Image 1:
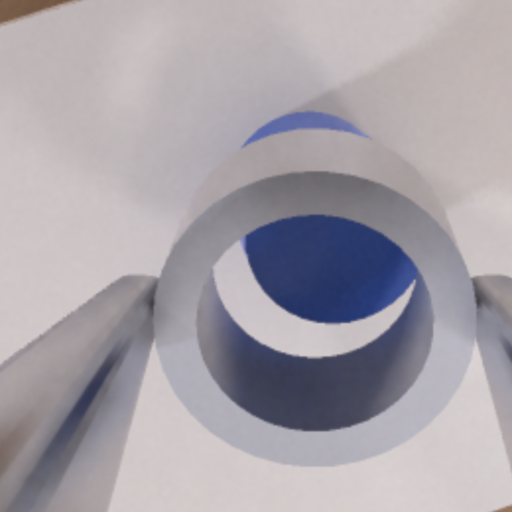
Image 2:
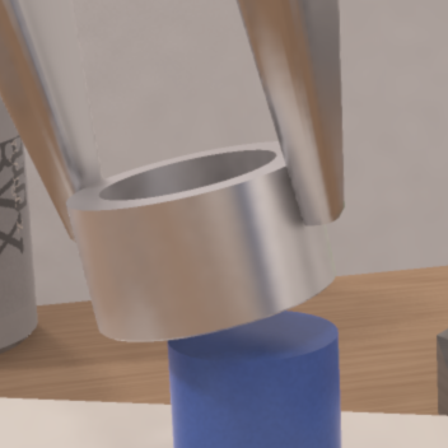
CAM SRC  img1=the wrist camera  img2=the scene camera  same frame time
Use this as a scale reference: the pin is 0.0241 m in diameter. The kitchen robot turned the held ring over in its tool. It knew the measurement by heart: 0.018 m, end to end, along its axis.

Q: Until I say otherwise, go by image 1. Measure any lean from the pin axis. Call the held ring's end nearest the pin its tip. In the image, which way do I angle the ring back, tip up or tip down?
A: Tip down

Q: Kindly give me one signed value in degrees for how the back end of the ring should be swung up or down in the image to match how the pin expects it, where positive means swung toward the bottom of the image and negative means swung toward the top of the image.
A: -4°

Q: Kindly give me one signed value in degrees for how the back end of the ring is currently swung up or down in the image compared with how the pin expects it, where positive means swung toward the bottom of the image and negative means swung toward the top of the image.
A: +4°

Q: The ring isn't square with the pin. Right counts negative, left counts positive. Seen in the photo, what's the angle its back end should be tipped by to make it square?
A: -10°

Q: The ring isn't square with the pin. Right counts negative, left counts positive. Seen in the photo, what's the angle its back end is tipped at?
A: 10°

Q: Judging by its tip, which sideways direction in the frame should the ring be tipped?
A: Left

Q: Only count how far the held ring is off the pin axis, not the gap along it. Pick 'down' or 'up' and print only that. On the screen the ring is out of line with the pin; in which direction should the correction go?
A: up

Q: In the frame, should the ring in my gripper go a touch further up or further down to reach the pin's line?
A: up

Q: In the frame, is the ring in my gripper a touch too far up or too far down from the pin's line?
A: down

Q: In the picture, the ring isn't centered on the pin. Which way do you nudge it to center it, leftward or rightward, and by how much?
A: Rightward, 4 mm
